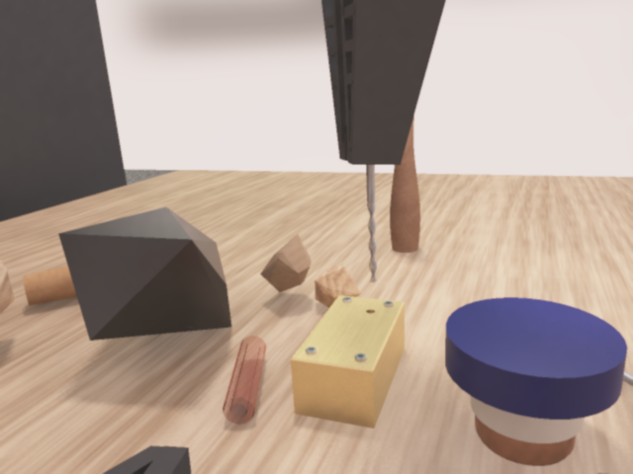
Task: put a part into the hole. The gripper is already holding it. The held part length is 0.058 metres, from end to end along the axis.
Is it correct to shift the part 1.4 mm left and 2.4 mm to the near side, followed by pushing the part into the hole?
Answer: Yes. It's already straight, so go ahead.
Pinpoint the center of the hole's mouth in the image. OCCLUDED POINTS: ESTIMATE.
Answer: (370, 311)
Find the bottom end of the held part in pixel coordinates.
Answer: (373, 281)
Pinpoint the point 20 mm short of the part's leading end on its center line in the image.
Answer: (372, 233)
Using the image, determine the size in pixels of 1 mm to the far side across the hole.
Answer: 1.1
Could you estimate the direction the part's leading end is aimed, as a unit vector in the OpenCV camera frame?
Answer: [0.06, 0.96, 0.29]
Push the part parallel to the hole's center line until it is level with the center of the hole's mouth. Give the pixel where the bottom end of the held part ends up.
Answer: (373, 308)
